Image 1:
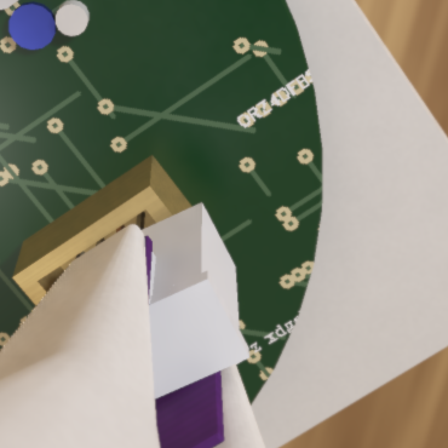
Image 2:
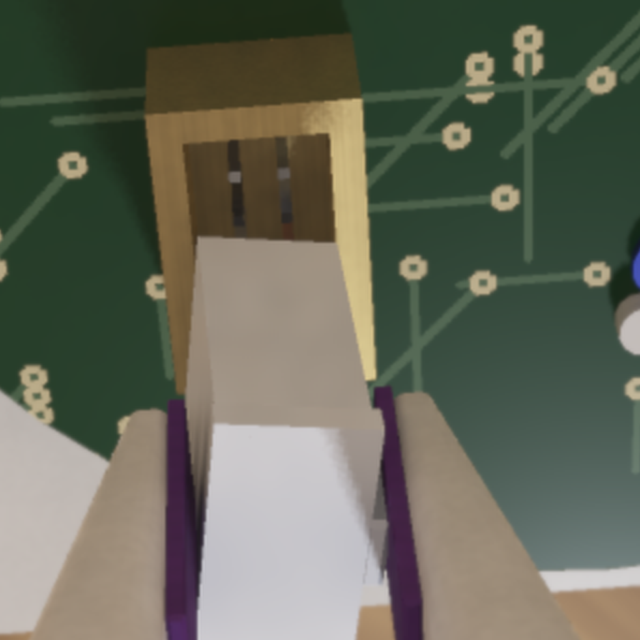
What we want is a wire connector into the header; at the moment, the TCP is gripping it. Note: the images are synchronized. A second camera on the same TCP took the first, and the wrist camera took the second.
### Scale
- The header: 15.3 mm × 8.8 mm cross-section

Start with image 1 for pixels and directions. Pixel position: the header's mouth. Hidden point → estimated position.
[114, 274]

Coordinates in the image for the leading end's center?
[158, 261]

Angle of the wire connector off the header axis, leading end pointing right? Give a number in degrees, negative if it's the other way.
+1

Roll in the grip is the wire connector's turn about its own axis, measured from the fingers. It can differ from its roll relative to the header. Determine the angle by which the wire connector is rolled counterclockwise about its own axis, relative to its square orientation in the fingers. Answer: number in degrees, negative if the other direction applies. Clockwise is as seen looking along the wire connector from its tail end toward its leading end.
-8

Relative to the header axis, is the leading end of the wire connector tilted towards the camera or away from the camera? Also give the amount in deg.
away, 2°

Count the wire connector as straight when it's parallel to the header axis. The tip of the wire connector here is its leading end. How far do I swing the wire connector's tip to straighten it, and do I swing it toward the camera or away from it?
2°, toward the camera

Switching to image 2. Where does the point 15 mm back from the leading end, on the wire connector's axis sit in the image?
[275, 479]

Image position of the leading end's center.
[257, 344]

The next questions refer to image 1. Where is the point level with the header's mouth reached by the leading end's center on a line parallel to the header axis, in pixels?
[158, 255]

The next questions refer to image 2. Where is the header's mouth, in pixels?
[265, 252]

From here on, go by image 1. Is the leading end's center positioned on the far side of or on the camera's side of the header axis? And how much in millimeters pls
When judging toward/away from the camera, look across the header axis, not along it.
camera's side, 2.9 mm

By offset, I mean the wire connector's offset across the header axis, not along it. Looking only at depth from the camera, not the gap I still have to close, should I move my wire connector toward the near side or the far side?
Toward the far side.

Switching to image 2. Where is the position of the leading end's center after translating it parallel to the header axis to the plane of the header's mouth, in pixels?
[256, 332]

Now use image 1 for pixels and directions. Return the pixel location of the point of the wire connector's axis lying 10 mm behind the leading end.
[155, 298]

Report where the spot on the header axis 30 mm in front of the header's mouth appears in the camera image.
[95, 421]

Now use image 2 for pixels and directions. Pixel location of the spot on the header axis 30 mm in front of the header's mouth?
[282, 533]

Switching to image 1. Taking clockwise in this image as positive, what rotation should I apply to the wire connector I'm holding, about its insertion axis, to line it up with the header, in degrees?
-9°

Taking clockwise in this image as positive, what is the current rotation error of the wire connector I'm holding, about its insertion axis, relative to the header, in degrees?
+9°

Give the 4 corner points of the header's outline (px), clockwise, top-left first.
[37, 281], [145, 209], [191, 267], [83, 337]

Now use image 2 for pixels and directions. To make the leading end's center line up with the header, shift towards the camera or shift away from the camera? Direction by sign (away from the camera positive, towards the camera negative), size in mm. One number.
-5.6

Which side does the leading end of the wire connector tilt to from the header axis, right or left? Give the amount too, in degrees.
left, 2°
